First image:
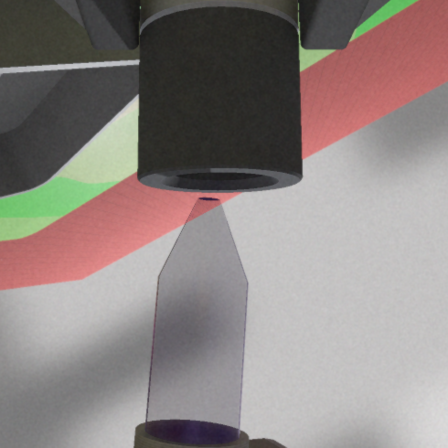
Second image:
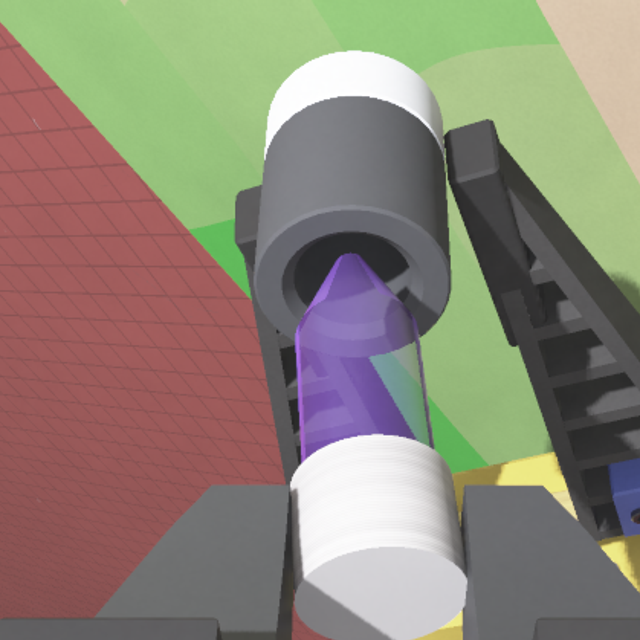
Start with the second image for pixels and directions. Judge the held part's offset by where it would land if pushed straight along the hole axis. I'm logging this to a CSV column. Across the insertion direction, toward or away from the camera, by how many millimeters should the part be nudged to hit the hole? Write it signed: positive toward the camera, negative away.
-6
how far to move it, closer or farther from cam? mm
farther, 6 mm
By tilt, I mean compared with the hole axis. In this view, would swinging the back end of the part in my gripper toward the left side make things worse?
No
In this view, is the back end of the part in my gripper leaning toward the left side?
No
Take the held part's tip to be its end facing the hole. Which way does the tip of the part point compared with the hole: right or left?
Left
